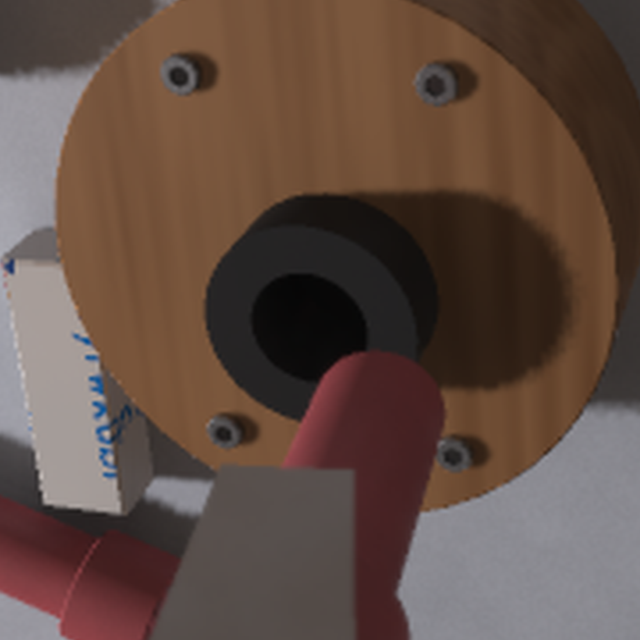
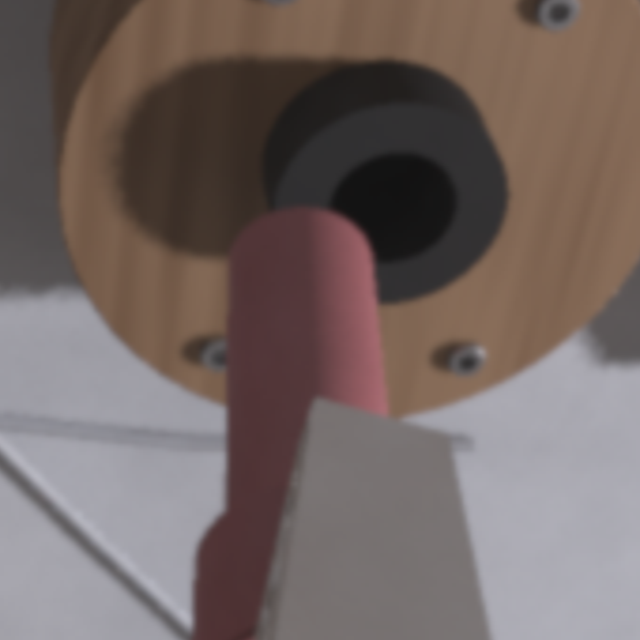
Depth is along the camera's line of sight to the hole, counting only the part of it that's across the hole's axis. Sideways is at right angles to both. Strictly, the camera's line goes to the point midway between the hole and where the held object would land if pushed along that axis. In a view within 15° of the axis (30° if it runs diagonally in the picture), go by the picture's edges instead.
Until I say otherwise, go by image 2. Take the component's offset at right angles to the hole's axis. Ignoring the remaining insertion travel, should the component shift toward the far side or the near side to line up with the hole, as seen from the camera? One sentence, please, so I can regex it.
It should shift toward the far side.
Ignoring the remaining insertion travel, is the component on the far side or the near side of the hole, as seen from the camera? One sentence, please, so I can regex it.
It is on the near side.
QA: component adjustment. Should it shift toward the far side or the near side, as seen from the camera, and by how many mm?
Far side, 7.0 mm
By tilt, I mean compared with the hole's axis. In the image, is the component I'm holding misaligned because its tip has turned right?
Yes
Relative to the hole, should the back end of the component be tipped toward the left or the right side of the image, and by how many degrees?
Toward the right side, 7.1 degrees
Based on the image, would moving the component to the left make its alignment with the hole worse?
Yes
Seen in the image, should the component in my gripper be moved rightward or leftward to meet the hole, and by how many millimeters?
Rightward, 11.6 mm
